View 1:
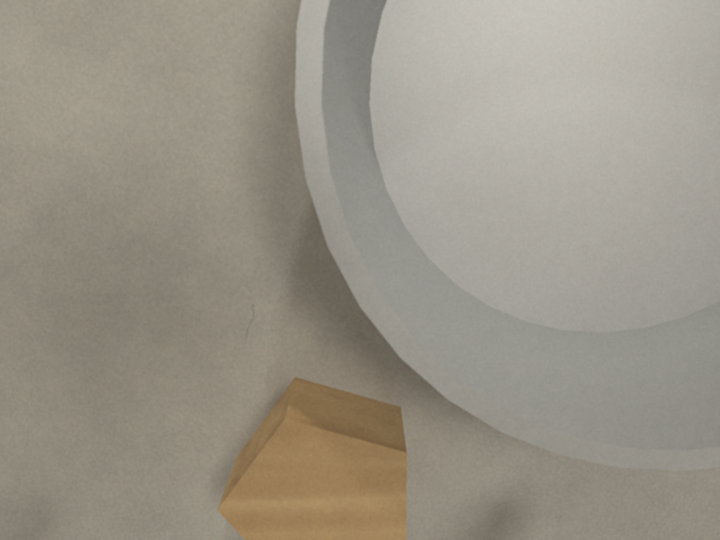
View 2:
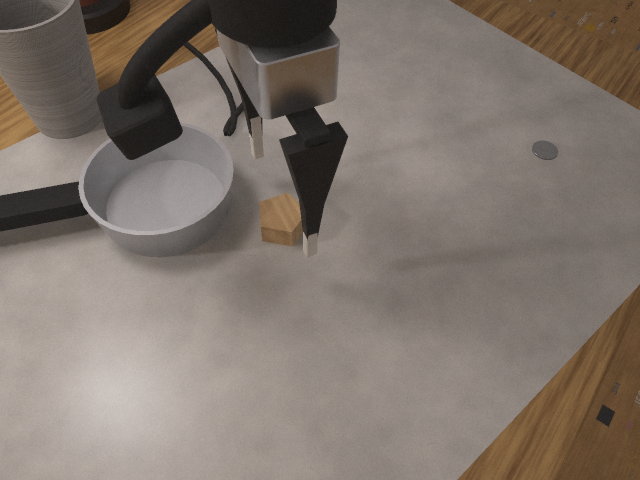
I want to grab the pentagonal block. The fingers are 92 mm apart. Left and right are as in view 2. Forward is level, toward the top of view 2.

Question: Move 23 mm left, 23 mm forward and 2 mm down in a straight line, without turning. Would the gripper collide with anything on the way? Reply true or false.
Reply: false
